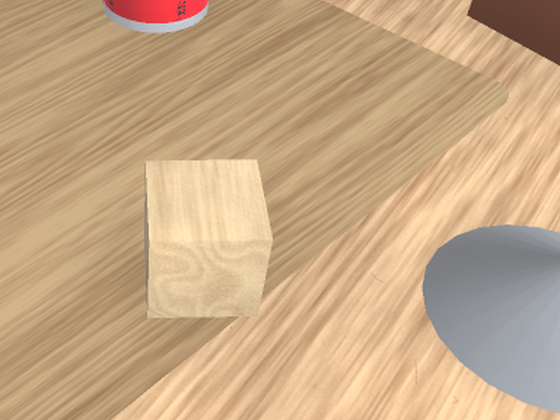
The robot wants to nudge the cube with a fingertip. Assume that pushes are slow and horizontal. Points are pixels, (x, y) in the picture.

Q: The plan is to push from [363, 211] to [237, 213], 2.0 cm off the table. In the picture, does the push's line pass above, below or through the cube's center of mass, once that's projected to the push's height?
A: Above it

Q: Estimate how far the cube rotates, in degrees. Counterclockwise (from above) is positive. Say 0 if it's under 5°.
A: 19
